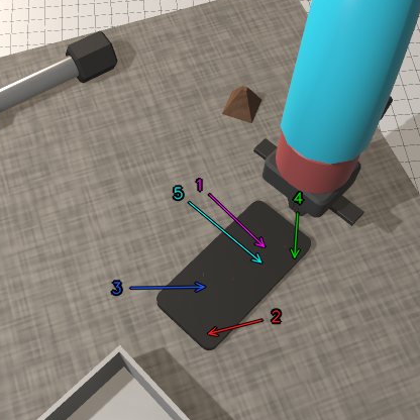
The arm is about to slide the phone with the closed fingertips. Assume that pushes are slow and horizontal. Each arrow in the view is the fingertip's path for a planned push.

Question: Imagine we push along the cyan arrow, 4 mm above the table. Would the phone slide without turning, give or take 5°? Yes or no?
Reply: No
